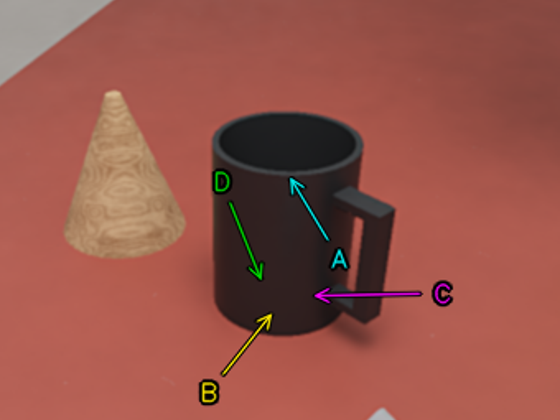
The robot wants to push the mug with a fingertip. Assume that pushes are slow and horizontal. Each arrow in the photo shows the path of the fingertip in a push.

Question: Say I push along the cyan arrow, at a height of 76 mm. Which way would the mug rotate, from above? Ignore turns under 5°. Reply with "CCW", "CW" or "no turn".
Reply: no turn

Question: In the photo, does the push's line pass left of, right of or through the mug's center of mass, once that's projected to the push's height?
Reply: Through it

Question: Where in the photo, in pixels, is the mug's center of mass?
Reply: [290, 237]

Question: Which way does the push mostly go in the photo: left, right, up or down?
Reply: up

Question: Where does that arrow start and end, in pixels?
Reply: From [327, 239] to [291, 179]
